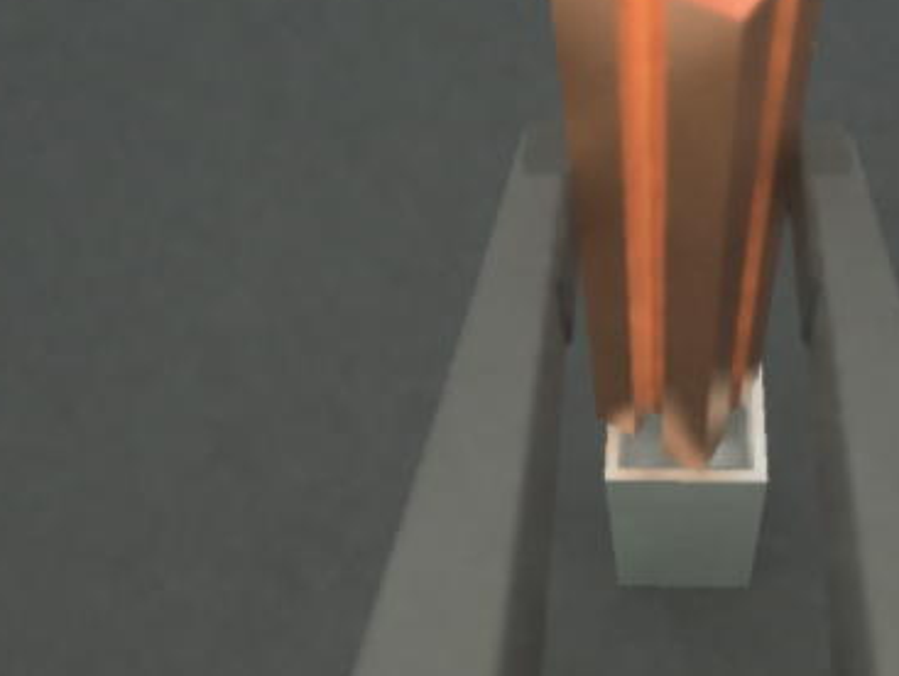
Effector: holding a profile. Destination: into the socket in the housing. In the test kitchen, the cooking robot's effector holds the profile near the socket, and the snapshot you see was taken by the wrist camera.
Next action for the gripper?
Turn the profile 29° counterclockwise, as seen from its top. Shift the profile 0.12 cm right and 0.13 cm toward the camera. Then guide it straight in.
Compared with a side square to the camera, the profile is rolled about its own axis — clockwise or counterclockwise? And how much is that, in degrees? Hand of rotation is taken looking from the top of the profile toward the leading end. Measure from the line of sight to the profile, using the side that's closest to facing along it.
Clockwise, 28°
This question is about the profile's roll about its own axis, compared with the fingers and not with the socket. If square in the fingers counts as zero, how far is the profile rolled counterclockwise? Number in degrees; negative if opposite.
-29
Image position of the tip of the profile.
(678, 396)
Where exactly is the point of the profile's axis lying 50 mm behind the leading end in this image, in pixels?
(685, 220)
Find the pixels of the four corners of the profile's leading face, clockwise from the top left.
(657, 326), (758, 377), (702, 474), (596, 417)
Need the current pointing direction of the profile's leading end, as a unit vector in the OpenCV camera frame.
[-0.01, 0.62, 0.79]
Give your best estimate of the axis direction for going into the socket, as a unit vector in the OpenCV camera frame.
[0.00, 0.63, 0.78]
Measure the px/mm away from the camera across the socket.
5.4
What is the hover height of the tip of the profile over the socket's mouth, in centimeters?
0.09 cm
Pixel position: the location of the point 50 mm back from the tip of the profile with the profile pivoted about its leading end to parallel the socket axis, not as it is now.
(680, 215)
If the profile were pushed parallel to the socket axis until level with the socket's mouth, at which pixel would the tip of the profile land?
(678, 399)
